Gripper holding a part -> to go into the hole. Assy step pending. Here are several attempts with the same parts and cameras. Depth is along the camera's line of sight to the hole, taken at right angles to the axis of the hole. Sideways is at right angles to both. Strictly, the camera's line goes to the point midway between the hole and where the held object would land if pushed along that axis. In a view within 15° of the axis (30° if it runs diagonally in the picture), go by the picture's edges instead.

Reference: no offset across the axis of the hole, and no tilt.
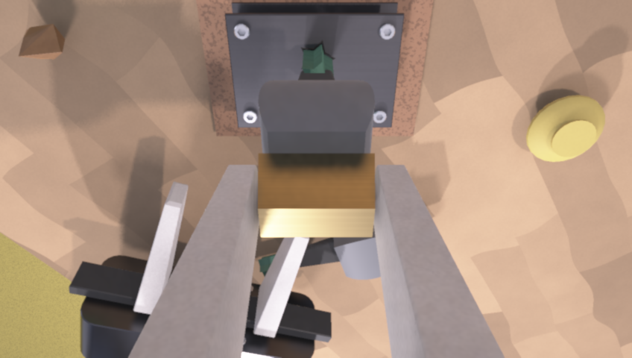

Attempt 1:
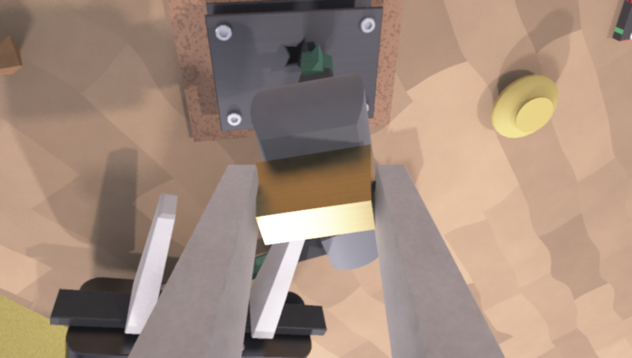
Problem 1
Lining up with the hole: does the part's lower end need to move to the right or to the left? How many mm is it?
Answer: Left, 5.0 mm

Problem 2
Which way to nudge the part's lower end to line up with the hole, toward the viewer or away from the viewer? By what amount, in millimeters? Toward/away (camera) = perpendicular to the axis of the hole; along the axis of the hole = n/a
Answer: Toward, 2.9 mm

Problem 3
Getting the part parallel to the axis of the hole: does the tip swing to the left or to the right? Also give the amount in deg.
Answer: Left, 9°

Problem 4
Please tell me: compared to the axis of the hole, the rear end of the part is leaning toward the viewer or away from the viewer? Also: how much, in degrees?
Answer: Toward, 4°

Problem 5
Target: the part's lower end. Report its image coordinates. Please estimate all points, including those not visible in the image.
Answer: (316, 58)

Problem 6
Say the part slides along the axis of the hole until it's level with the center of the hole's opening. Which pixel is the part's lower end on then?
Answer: (315, 56)

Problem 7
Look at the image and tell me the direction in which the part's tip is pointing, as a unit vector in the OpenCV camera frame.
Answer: [0.00, -0.58, 0.81]

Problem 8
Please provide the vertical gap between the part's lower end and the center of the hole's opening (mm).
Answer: 2.2 mm

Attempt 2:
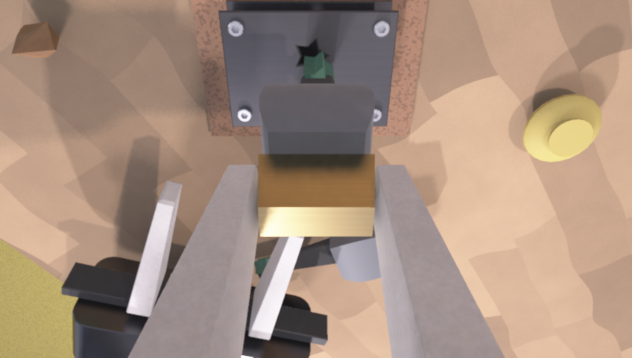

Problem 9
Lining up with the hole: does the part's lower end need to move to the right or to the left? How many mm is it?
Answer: Left, 2.4 mm

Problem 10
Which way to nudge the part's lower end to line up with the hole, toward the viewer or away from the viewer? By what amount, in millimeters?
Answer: Toward, 3.2 mm

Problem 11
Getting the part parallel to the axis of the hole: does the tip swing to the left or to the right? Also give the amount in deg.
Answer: 0°

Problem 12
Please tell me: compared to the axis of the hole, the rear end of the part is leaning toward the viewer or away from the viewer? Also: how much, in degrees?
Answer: Toward, 1°

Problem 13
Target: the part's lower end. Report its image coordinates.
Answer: (317, 64)

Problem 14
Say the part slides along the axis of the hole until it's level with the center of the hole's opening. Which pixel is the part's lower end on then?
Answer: (317, 64)

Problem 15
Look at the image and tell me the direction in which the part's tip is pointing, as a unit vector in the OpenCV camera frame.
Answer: [0.00, -0.56, 0.83]

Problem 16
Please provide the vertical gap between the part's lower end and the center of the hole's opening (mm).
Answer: 0.2 mm

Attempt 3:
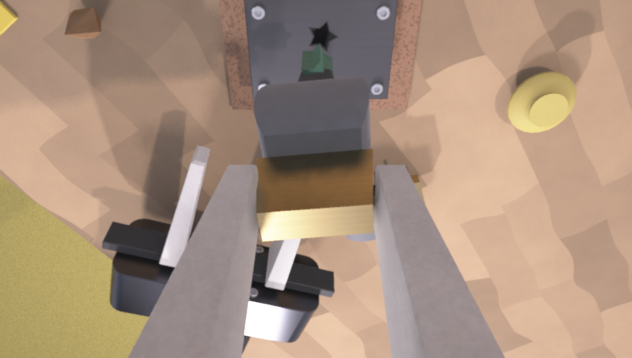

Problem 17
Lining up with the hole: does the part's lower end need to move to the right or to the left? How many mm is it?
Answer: Right, 2.4 mm

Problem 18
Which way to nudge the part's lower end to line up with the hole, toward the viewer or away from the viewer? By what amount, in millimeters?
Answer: Away, 1.4 mm

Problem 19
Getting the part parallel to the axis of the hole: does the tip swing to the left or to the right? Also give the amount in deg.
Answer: 0°

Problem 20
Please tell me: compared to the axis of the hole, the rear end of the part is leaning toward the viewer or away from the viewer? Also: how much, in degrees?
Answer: 0°

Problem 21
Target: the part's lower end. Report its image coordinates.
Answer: (316, 58)

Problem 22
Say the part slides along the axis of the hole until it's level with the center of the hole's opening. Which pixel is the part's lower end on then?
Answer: (316, 33)

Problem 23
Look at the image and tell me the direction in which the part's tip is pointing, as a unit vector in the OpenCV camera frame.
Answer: [0.00, -0.58, 0.81]

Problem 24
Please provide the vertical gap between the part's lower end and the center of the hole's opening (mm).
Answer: 29.4 mm
